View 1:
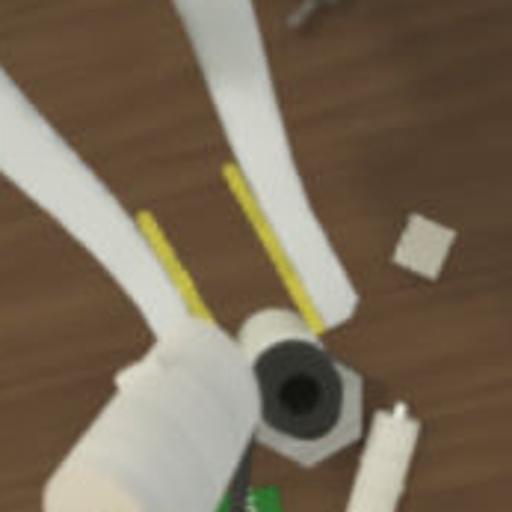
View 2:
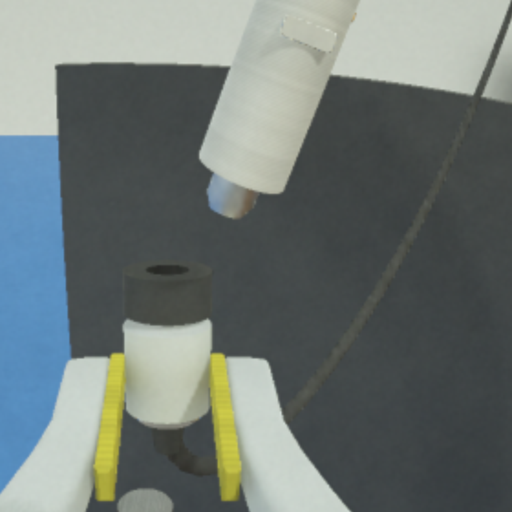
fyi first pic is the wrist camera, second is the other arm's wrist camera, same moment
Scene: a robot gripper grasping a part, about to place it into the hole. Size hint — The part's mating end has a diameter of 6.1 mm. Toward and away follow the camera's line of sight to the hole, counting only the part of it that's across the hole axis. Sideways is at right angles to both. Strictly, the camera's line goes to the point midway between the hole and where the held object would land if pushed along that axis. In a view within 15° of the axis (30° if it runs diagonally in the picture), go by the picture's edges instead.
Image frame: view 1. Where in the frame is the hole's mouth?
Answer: (300, 394)

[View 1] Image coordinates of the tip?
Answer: (221, 363)

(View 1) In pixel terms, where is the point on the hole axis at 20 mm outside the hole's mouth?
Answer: (327, 448)

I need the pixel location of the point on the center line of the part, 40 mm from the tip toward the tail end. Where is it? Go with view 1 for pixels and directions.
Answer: (140, 495)

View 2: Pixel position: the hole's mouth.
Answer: (167, 269)

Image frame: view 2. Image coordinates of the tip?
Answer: (225, 211)

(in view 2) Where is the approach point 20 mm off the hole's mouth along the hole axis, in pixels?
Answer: (167, 135)

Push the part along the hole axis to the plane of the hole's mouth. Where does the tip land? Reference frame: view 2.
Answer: (223, 295)

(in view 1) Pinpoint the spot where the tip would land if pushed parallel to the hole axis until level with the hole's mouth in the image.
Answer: (211, 338)

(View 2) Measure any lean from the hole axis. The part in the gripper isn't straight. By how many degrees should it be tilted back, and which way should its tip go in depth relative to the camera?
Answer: 7.3°, tip toward the camera

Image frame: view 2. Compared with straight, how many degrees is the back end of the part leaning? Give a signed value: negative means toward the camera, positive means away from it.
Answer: -7.3°

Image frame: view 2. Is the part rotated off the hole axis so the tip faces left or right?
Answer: left

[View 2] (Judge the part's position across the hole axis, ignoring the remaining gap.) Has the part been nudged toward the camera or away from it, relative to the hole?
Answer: Toward it

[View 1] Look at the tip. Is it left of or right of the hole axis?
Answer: left

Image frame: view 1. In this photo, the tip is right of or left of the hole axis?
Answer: left
